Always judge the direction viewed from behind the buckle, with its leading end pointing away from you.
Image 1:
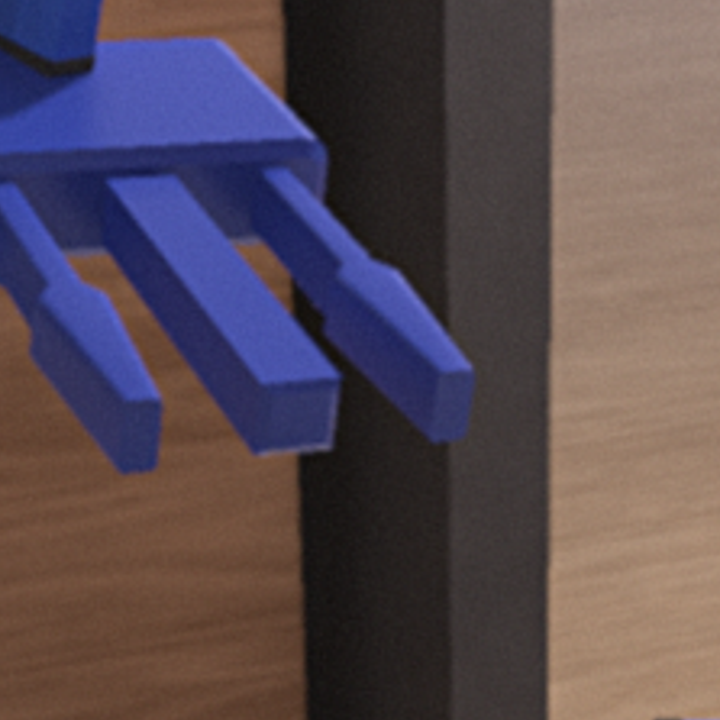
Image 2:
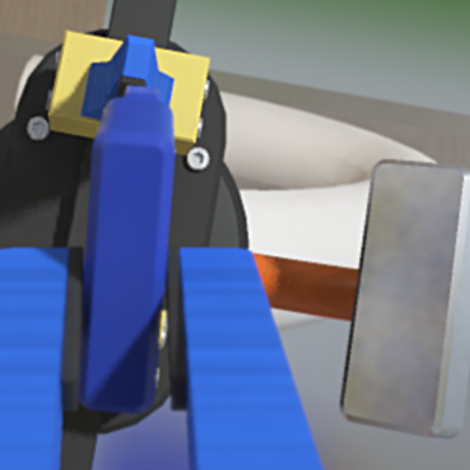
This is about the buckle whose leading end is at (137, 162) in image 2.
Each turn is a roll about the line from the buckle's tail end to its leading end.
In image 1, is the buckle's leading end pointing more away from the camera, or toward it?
toward
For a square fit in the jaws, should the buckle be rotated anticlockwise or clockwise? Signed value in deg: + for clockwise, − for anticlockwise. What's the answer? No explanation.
-4.1
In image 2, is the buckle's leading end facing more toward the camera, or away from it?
away
